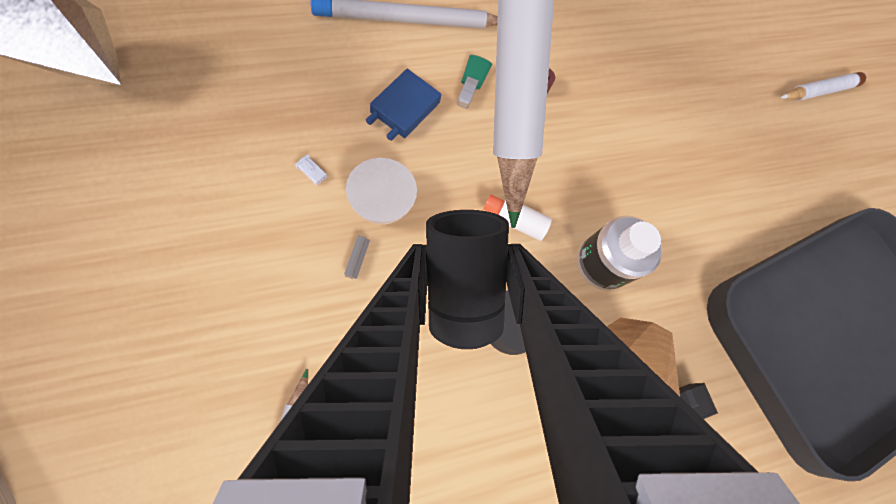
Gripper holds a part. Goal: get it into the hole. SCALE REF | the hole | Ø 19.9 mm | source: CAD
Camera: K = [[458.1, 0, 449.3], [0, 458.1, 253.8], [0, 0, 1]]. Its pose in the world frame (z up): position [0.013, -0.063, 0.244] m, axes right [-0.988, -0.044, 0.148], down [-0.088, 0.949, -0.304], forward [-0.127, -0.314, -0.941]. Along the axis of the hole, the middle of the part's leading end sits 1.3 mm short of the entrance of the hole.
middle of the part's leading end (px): [513, 227]
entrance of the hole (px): [467, 222]
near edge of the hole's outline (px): [465, 235]
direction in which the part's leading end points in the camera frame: [0.01, 0.91, 0.41]
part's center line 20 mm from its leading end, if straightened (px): [517, 153]
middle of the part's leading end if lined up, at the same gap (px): [467, 218]
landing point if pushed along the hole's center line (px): [513, 231]

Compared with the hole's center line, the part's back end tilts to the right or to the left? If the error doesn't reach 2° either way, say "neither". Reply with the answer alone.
neither

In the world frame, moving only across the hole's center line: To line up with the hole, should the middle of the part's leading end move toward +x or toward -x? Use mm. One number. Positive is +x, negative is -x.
11.6

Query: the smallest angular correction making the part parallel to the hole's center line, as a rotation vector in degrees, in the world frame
[0, 0, 0]

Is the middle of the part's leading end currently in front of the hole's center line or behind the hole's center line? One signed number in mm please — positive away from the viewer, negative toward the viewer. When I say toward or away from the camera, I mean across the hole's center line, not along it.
-5.9

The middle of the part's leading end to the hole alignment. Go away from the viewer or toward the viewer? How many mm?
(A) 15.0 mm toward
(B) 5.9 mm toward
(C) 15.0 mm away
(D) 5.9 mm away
D

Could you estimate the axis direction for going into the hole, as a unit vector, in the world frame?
[-0.14, 0.74, -0.66]

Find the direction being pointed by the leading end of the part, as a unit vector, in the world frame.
[-0.14, 0.74, -0.66]

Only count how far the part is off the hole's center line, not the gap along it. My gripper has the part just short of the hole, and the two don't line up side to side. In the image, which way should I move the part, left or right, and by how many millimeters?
Left, 12.9 mm

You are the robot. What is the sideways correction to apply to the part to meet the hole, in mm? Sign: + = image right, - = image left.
-12.9 mm
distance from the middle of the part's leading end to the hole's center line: 14.1 mm
